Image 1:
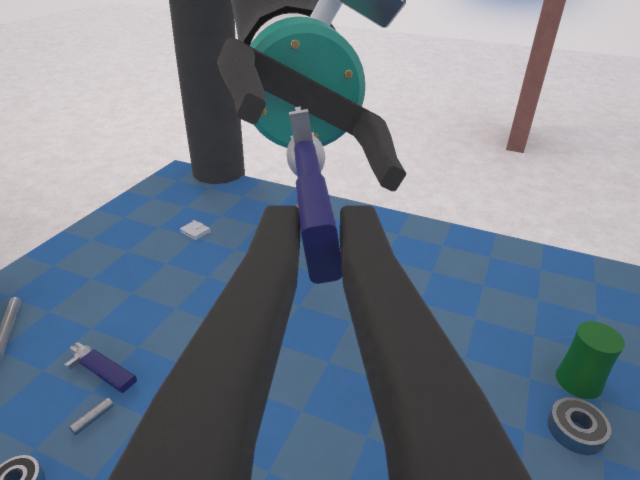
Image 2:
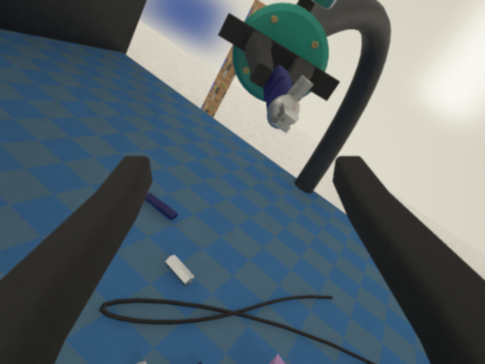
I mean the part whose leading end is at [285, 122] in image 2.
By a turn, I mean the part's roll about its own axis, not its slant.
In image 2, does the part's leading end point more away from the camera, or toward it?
Toward
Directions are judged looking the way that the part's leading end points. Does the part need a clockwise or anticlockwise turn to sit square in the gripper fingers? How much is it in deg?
Clockwise, 8.0 deg
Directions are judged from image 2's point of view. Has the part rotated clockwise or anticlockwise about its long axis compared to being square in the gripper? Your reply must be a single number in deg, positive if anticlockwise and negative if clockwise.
-8.0
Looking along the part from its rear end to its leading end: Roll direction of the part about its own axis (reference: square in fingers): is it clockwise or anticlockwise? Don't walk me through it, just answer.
Anticlockwise
